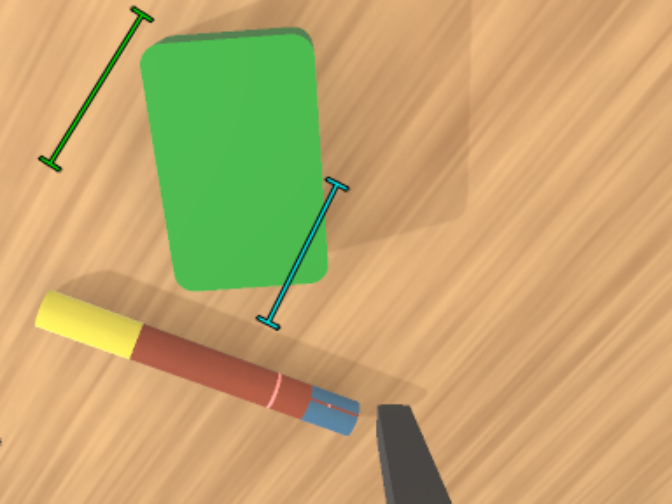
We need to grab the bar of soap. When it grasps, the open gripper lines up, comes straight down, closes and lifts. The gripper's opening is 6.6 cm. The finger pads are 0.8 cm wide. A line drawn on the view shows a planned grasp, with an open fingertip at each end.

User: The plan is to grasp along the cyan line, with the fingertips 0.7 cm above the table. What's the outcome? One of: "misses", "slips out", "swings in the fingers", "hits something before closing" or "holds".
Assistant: slips out
